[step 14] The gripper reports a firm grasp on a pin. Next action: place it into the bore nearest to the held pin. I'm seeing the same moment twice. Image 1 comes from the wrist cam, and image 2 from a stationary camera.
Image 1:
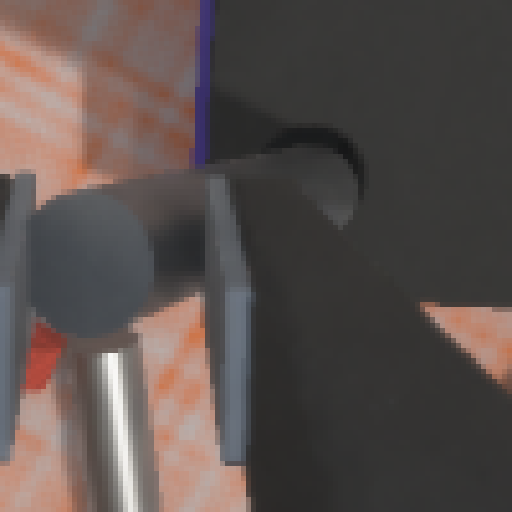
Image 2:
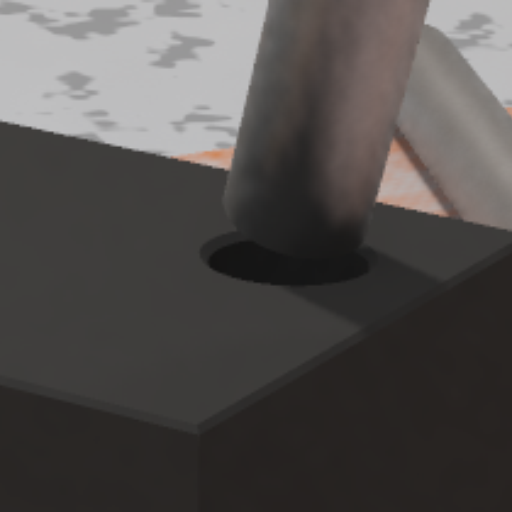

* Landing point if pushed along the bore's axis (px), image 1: [311, 185]
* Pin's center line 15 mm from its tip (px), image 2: [331, 73]
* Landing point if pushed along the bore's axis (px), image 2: [295, 251]
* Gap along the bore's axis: 4 mm
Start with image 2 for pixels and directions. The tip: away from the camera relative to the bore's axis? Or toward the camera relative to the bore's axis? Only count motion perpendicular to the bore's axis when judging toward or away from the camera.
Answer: Away
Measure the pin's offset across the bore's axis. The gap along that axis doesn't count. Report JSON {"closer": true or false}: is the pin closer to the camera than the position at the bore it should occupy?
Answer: {"closer": false}
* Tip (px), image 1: [312, 191]
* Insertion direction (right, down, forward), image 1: [0.05, -0.20, 0.98]
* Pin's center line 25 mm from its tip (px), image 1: [266, 205]
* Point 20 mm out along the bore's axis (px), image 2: [294, 36]
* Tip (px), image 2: [295, 213]
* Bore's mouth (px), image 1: [310, 176]
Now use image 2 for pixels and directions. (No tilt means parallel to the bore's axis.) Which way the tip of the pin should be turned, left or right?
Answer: It should be turned to the right.
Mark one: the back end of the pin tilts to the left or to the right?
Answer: right
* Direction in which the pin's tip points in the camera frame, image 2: [-0.24, 0.67, 0.71]
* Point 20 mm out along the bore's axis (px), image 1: [319, 213]
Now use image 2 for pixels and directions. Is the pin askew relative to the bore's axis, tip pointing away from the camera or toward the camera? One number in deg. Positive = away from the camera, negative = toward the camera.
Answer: 17
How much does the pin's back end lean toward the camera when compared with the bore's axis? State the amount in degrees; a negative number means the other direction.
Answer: 17
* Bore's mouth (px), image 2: [289, 255]
